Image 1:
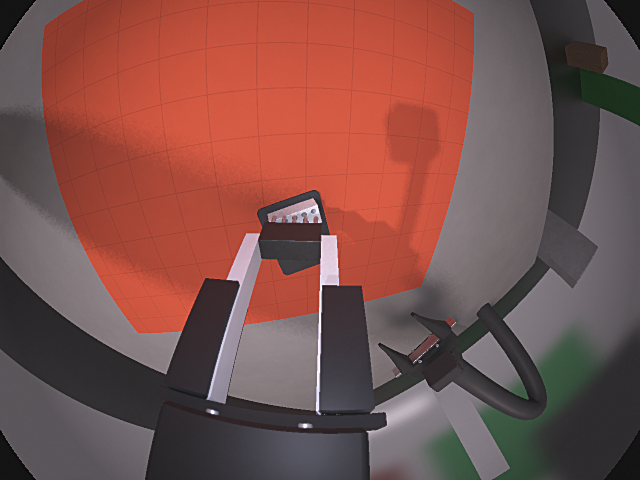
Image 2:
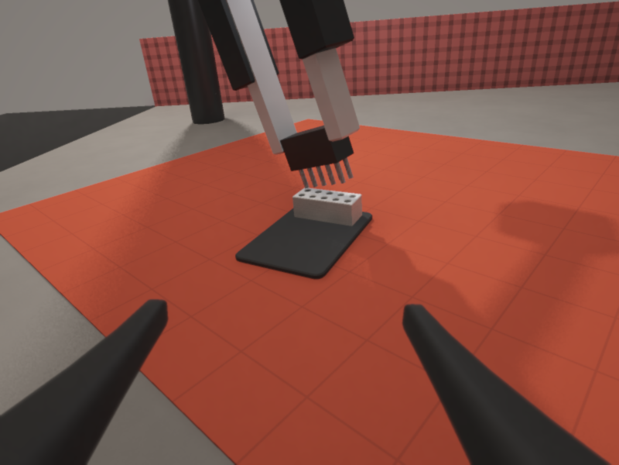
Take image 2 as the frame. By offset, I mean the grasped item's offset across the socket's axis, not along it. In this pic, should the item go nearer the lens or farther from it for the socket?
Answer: Nearer
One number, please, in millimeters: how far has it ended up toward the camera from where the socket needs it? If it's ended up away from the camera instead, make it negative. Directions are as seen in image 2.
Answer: -4 mm
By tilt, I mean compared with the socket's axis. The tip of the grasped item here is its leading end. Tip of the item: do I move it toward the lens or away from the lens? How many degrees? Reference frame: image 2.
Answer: Away from the lens, 8°
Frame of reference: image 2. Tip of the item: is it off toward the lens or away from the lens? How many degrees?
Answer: Toward the lens, 8°
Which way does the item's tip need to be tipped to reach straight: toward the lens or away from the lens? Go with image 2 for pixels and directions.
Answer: Away from the lens, by 8°.
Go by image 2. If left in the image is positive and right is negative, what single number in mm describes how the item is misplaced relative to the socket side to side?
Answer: -1 mm
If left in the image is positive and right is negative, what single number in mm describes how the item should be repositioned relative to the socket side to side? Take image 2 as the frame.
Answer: +1 mm
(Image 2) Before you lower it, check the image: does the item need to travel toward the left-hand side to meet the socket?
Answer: Yes
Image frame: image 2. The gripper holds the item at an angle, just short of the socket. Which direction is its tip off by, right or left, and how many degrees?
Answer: Right, 16 degrees
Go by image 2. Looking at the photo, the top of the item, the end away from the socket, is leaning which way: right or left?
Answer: left
